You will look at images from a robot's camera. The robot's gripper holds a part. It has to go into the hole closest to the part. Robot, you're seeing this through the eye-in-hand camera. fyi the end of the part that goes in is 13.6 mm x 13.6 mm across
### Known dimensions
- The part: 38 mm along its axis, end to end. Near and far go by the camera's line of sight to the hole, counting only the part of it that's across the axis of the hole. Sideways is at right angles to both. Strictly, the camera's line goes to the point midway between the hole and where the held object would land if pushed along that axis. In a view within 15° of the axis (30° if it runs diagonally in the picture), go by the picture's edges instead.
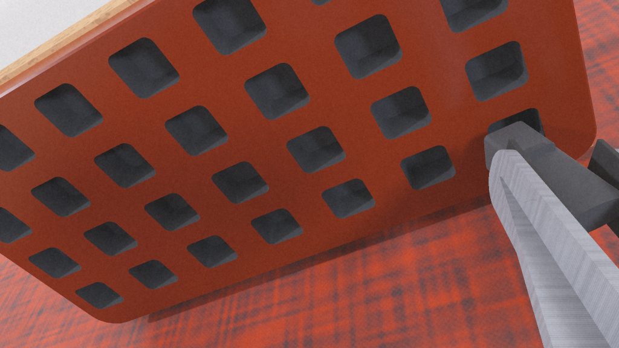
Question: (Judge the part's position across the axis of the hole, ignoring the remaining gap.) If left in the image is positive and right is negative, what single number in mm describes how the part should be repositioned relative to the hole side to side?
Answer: -4.9 mm

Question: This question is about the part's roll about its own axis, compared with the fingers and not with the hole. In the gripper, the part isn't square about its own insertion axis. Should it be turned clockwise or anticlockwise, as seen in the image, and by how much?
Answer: clockwise, 17°

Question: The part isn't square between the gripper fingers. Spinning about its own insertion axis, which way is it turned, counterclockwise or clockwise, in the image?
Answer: counterclockwise

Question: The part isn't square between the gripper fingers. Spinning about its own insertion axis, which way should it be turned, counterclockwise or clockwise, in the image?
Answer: clockwise

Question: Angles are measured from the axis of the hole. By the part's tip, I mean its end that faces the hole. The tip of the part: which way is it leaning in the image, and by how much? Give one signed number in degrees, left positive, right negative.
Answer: 17°

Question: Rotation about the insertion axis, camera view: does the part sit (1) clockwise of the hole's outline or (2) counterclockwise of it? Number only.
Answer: 1
